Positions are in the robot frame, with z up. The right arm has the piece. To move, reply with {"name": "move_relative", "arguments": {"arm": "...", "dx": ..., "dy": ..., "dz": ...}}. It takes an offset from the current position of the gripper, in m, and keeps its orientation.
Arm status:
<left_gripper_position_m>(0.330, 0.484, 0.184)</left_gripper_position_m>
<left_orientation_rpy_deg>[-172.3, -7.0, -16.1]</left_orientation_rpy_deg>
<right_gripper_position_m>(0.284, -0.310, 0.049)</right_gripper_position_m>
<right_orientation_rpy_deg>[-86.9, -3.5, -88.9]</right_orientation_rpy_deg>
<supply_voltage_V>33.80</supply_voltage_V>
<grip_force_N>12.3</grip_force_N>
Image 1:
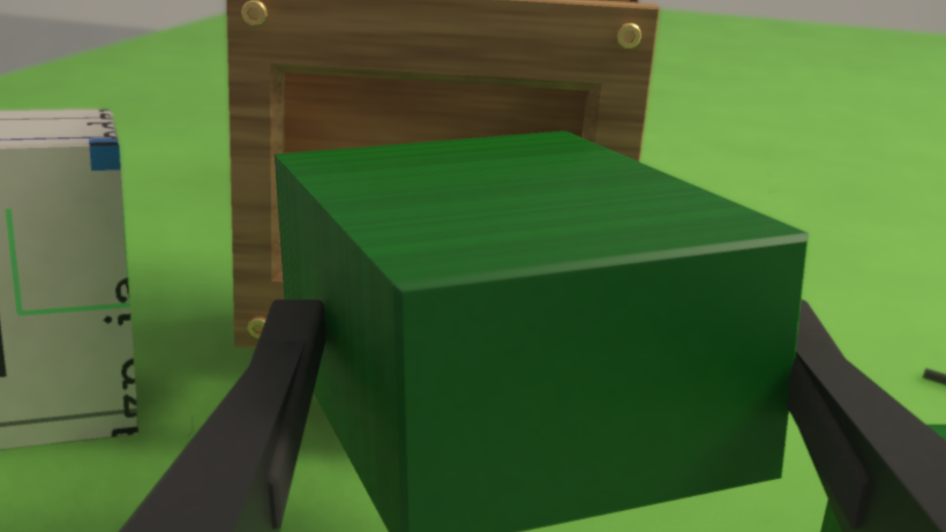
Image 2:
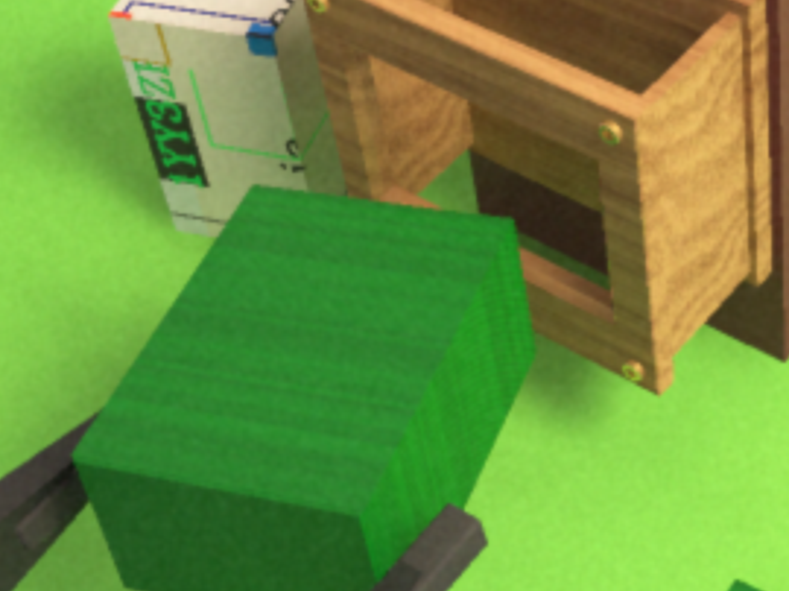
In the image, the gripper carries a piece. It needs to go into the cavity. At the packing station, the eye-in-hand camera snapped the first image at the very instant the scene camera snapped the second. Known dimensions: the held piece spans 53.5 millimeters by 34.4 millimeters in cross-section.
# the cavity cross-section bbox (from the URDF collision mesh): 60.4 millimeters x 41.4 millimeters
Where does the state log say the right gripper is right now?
(0.284, -0.310, 0.049)

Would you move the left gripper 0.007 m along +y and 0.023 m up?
{"name": "move_relative", "arguments": {"arm": "left", "dx": 0.000, "dy": 0.007, "dz": 0.023}}
